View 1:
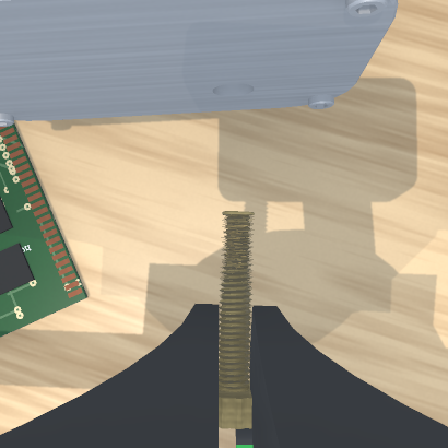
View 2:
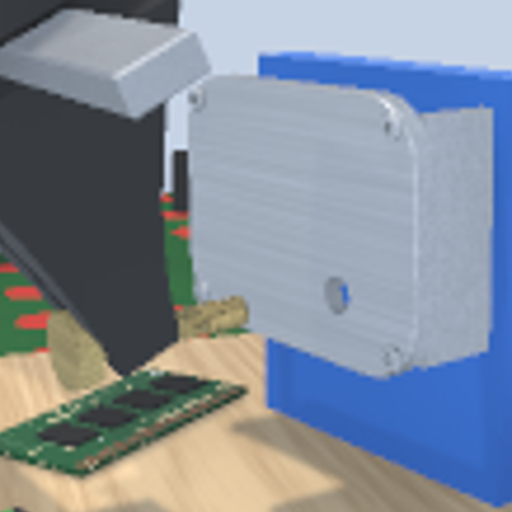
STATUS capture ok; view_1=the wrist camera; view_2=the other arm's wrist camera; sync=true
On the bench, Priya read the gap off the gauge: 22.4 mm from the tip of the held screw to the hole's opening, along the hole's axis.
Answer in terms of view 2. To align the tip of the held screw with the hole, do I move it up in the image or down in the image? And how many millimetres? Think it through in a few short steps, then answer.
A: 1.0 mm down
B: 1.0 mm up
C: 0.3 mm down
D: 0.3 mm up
Tip at [241, 310], hole at [336, 295]
Gap along the axis ≈ 22.4 mm
Pushed straight in, it lands at [336, 290]
Its miss has a component of 5.1 px up in the image
Scale that way ≈ 5.18 px/mm
Offset = 5.1 / 5.18 = 1.0 mm
Answer: A

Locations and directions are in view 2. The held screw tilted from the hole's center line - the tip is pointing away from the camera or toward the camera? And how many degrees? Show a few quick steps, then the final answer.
Tip at [241, 310]
30 mm back along its center line: [92, 345]
If it were straight, that would be at [98, 339]
The difference has a component of 7.3 px away from the camera
At about 2.62 px/mm, that's 7.3 / 2.62 = 2.8 mm
Its back end leans asin(2.8 / 30) = 5° that way, so its tip points toward the camera
Answer: Toward, 5°

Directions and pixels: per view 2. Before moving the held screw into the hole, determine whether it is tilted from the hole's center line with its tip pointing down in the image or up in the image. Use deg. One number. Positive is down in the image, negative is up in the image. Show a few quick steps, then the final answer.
Tip at [241, 310]
30 mm back along its center line: [92, 345]
If it were straight, that would be at [98, 339]
The difference has a component of 4.4 px down in the image
At about 5.77 px/mm, that's 4.4 / 5.77 = 0.8 mm
Its back end leans asin(0.8 / 30) = 2° that way, so its tip points up in the image
Answer: -2
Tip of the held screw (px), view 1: [238, 211]
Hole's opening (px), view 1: [233, 90]
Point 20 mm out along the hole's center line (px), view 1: [238, 199]
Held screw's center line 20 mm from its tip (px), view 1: [234, 325]
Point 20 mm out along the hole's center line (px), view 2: [252, 313]
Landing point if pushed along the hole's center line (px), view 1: [232, 88]
